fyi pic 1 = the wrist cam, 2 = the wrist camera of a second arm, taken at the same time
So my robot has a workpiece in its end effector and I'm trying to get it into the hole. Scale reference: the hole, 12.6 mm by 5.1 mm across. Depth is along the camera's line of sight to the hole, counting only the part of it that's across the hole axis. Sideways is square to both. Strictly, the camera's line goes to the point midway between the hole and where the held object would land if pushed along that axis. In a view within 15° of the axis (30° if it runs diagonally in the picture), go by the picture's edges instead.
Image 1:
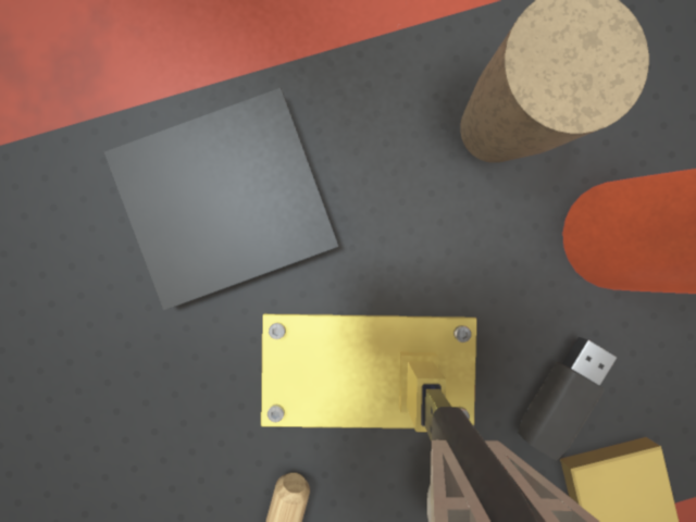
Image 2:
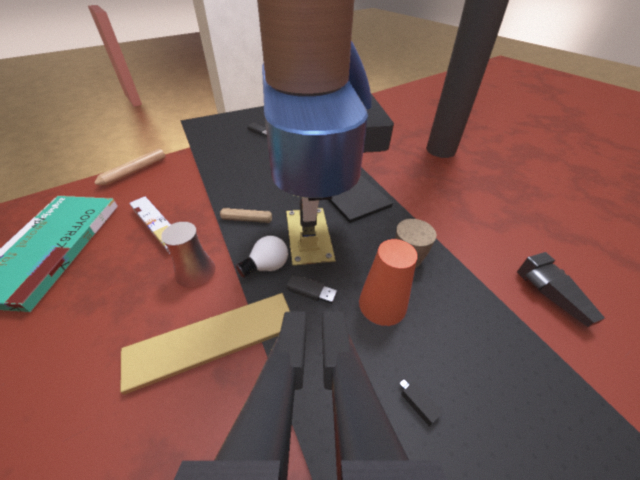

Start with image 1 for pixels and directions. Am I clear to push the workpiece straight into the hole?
Yes. It's lined up and straight, so push it straight in.
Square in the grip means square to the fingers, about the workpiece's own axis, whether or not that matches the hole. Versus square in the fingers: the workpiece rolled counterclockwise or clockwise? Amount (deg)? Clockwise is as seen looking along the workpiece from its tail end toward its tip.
0 degrees
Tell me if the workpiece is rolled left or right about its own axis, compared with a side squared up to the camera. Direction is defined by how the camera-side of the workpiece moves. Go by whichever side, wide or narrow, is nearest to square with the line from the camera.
Right
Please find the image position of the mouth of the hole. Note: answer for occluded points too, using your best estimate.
(431, 405)
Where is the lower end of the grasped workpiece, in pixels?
(432, 408)
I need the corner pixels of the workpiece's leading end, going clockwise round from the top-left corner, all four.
(425, 388), (440, 389), (439, 428), (425, 428)
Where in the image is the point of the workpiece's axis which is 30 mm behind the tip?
(481, 498)
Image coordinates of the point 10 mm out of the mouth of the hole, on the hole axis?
(442, 425)
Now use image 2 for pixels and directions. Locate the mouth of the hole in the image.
(308, 234)
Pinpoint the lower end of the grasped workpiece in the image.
(308, 233)
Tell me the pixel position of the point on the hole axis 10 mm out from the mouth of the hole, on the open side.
(308, 226)
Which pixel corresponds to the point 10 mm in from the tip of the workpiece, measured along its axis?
(308, 225)
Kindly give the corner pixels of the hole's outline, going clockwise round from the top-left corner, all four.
(301, 233), (314, 232), (315, 235), (302, 236)
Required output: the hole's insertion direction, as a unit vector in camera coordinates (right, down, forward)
[-0.01, 0.71, 0.71]
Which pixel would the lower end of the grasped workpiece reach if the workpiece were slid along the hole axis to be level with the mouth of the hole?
(308, 234)
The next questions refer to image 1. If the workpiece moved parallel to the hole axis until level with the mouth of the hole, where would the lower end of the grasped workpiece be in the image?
(431, 405)
